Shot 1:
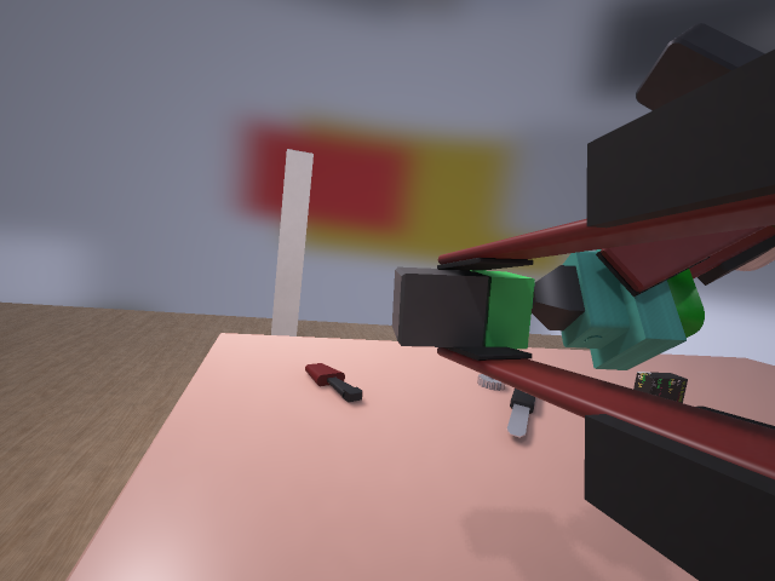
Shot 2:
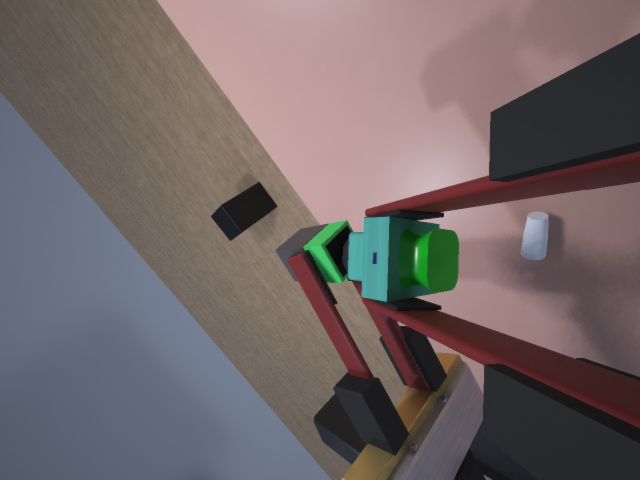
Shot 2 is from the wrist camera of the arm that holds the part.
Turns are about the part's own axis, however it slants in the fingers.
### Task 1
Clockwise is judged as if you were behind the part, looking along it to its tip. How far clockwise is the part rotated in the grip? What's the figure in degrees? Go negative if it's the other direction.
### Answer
0
